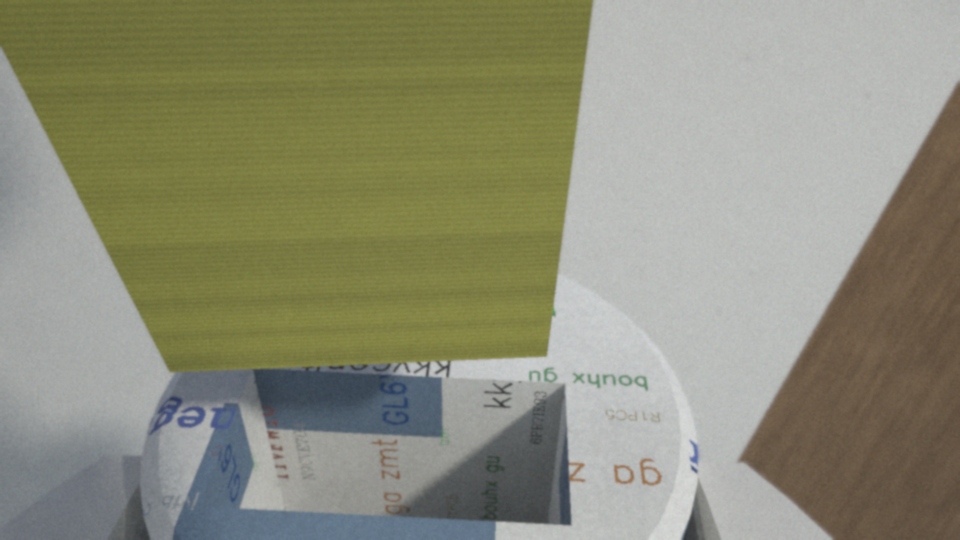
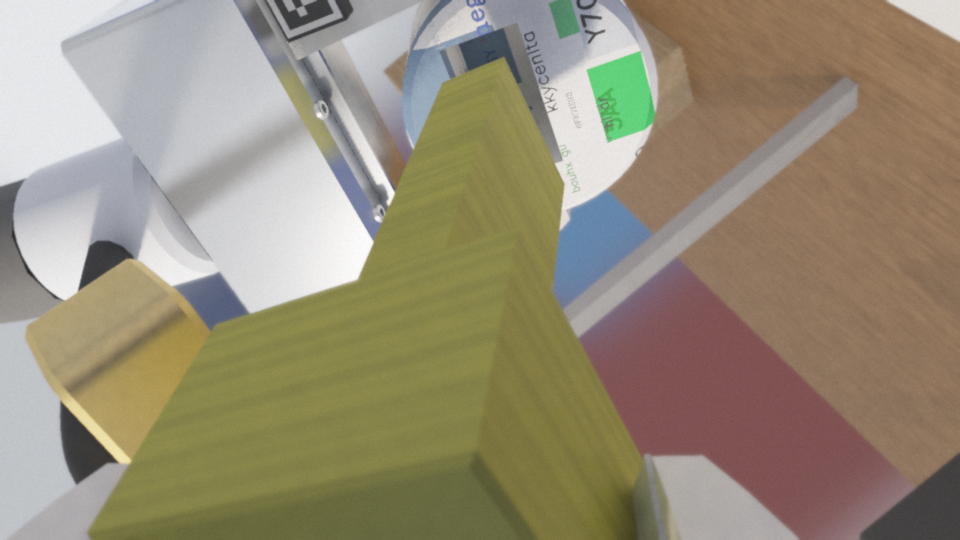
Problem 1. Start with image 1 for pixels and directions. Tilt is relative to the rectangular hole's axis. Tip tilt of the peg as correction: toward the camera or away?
As correction, the tip should be tilted 10° toward the camera.
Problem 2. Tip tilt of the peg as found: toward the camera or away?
As found, the tip is tilted 10° away from the camera.
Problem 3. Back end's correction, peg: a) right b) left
a
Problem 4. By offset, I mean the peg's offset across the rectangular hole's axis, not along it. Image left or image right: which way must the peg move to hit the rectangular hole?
Image right
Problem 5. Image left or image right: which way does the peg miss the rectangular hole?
Image left
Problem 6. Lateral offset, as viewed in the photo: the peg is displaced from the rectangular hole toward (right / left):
Left
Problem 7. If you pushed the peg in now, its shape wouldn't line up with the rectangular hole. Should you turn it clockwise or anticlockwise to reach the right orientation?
Turn it clockwise.
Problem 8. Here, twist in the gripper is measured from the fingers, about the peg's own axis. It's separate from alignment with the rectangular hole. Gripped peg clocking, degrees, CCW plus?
+27°
